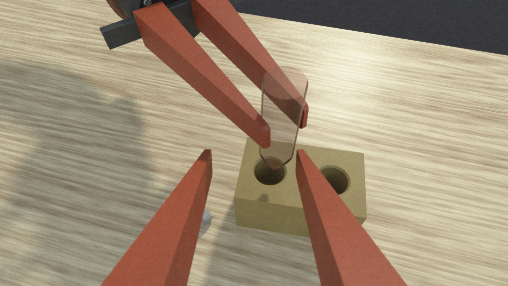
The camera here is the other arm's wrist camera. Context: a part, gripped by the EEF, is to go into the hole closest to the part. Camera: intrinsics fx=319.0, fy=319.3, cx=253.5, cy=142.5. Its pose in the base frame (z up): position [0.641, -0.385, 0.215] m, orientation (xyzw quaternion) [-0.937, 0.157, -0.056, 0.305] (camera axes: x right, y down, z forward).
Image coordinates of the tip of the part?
[274, 166]

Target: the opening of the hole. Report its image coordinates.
[269, 170]

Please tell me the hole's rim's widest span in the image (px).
31

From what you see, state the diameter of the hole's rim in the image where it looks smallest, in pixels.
26

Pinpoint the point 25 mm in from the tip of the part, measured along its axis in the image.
[277, 142]

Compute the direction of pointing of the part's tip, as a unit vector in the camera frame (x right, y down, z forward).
[-0.01, 0.55, 0.83]

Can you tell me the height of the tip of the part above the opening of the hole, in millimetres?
11.6

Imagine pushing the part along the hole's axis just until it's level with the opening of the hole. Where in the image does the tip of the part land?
[273, 176]

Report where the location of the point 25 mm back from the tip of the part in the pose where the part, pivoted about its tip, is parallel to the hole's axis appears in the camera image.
[277, 141]

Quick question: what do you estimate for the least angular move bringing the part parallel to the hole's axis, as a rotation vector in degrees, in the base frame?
[-2, 1, 0]

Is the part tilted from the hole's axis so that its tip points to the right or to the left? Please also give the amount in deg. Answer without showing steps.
0°

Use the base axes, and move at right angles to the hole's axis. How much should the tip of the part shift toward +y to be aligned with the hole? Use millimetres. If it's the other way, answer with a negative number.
+4.7

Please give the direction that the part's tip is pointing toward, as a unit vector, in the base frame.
[0.01, 0.04, -1.00]

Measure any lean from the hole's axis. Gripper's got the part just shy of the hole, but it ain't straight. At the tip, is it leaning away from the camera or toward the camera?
Away

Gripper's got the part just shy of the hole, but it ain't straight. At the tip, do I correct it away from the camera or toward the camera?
Toward

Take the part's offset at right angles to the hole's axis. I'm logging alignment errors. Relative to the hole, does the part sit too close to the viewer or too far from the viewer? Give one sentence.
It sits too close to the viewer.

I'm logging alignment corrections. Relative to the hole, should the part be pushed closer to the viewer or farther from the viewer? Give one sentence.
It should be pushed farther from the viewer.
